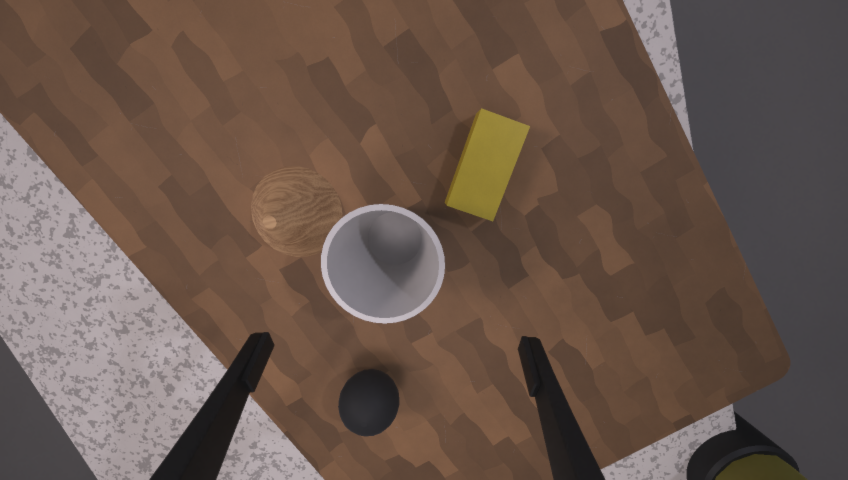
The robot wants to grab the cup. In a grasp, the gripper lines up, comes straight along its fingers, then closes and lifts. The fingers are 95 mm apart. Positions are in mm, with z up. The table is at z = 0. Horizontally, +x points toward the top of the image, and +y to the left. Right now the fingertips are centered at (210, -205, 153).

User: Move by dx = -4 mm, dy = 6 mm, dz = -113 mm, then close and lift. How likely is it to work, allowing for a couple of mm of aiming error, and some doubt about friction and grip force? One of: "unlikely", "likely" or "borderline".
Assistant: likely

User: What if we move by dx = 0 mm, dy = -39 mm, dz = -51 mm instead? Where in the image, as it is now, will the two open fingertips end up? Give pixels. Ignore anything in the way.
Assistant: (387, 289) and (563, 292)

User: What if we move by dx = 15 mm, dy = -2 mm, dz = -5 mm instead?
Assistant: (278, 296) and (521, 300)

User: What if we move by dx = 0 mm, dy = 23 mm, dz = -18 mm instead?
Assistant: (238, 317) and (454, 321)

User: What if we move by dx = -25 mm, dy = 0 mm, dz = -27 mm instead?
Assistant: (303, 356) and (499, 359)

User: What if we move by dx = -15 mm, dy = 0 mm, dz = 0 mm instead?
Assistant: (276, 371) and (516, 375)

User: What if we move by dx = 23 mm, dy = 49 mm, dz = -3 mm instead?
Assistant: (139, 278) and (390, 282)
